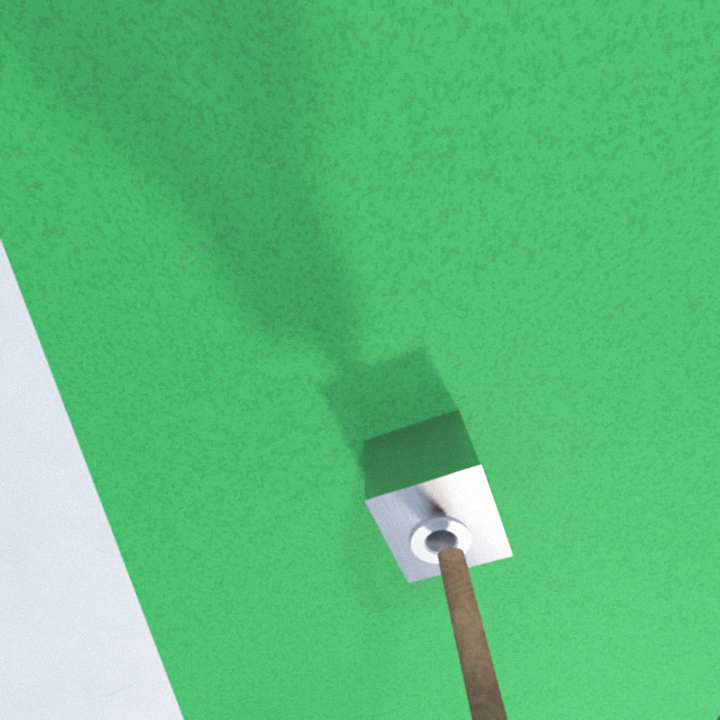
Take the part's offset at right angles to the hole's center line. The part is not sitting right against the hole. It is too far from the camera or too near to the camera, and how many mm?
Too near to the camera, by 3.6 mm.

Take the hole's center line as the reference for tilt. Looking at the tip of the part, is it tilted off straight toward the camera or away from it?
Toward

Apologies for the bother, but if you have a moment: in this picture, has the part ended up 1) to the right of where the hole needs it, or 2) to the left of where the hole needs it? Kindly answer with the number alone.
1
